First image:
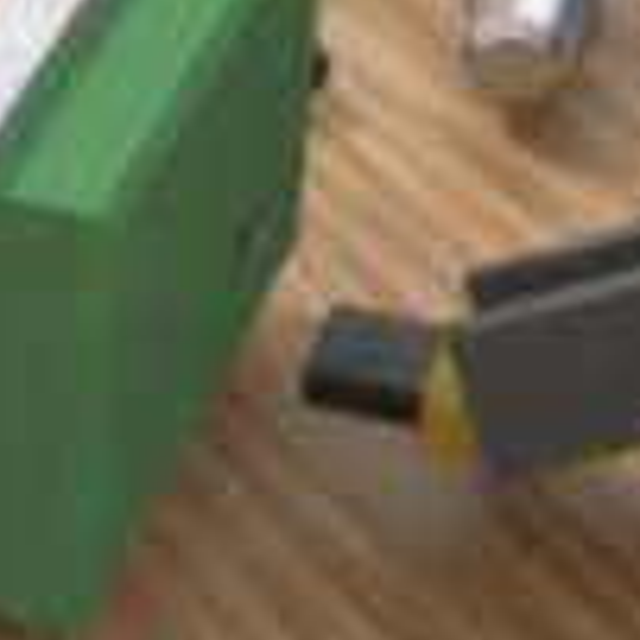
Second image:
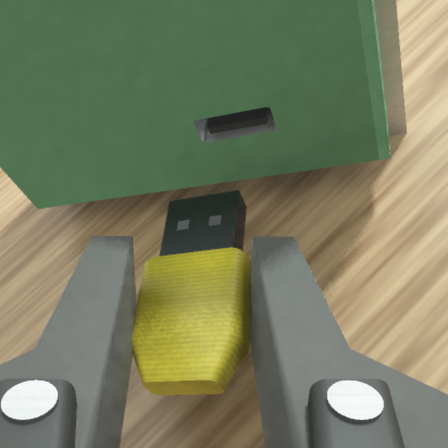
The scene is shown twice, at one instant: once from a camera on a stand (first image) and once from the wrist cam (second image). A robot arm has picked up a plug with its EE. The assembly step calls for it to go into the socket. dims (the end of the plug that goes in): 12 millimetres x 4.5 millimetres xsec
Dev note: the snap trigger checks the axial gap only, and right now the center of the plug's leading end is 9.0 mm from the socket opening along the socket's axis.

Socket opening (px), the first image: x=249, y=237
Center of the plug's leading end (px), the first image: x=316, y=352
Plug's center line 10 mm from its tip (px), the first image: x=417, y=373
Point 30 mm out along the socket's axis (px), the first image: x=550, y=304
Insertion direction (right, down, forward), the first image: [-0.95, -0.20, 0.24]
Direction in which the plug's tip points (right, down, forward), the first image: [-0.96, -0.18, 0.23]
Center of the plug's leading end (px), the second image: x=207, y=203
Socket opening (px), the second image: x=234, y=125
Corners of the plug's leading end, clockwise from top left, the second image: x=168, y=200, x=238, y=188, x=247, y=206, x=179, y=217
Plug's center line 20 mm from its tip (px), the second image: x=193, y=311
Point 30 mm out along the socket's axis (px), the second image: x=213, y=289
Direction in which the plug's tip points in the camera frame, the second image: [0.12, -0.83, 0.55]
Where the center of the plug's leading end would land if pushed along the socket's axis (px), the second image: x=214, y=162
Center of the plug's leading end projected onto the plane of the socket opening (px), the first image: x=226, y=332

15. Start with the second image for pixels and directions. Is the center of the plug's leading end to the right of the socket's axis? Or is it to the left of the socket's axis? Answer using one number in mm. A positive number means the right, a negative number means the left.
-2.5

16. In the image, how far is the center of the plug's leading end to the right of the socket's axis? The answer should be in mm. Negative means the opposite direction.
-2.5

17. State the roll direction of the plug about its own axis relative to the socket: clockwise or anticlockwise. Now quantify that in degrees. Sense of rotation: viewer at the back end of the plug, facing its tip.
1° anticlockwise

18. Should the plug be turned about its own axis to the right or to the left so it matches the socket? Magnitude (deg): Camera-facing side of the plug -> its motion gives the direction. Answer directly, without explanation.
1° right

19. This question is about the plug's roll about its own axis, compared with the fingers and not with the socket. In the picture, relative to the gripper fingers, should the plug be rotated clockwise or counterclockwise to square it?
It should be rotated clockwise.

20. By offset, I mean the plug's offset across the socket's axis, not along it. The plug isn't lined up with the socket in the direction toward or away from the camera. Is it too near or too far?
Too far

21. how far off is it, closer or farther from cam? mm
farther, 9.1 mm

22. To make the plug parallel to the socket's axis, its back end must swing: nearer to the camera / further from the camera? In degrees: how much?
1° further
